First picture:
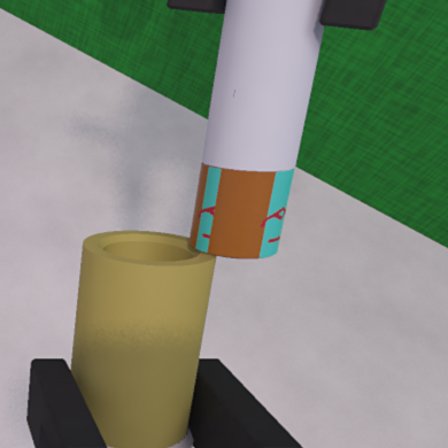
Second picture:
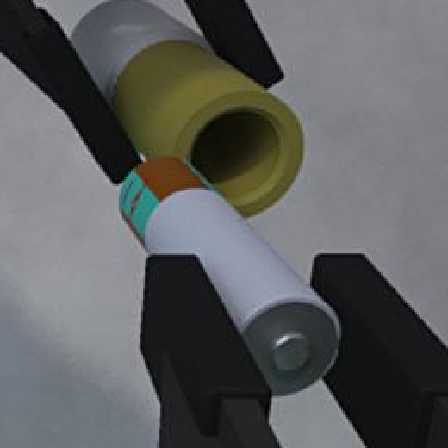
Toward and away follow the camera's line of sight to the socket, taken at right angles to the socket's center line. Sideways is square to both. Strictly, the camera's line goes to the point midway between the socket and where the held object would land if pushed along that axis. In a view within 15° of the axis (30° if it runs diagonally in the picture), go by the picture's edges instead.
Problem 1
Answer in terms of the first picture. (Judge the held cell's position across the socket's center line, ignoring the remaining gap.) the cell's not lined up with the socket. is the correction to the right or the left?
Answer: to the left
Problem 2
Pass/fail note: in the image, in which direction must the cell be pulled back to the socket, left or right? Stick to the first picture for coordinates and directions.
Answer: Left
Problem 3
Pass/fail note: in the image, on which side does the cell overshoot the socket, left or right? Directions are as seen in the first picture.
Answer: Right
